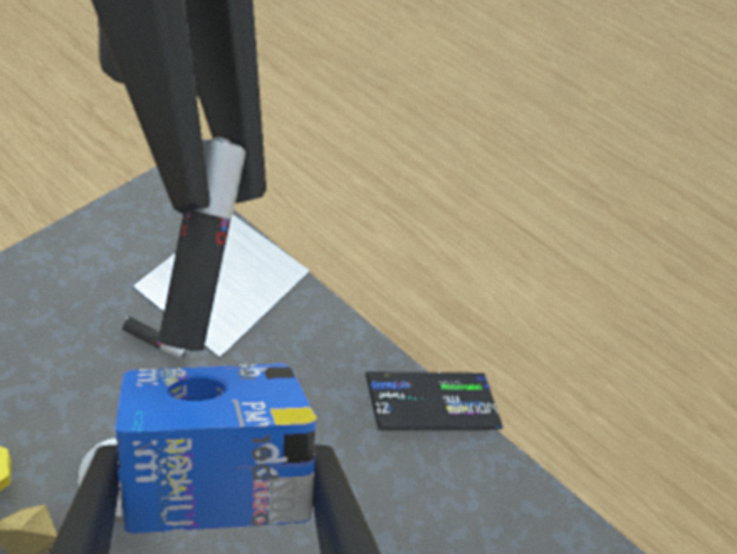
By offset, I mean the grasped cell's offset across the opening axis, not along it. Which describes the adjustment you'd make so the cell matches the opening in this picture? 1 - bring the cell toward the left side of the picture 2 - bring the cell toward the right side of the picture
2
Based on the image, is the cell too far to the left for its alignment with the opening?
Yes
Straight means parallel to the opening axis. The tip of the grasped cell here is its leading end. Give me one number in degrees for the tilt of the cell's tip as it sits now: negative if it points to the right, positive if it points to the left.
+13°
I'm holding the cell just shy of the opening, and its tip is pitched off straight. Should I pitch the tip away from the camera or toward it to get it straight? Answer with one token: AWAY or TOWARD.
AWAY
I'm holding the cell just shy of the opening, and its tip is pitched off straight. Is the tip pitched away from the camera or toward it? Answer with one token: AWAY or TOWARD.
TOWARD
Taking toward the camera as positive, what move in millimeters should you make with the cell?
2.8 mm
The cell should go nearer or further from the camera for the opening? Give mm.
Nearer, 2.8 mm.
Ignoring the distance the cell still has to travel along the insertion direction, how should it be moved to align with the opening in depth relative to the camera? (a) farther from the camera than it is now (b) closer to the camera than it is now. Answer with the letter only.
b
